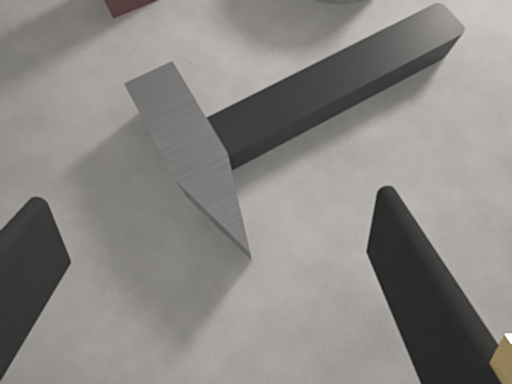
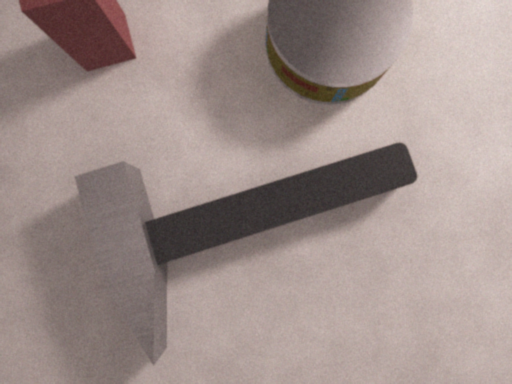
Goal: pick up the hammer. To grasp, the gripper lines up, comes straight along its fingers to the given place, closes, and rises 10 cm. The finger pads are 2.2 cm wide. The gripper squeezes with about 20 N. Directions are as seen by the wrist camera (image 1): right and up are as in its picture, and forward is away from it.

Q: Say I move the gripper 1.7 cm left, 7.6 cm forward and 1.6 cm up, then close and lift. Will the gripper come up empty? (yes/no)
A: yes

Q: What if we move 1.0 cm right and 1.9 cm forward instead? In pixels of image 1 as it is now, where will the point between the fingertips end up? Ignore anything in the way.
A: (256, 221)

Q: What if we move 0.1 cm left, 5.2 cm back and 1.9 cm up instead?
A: (147, 96)
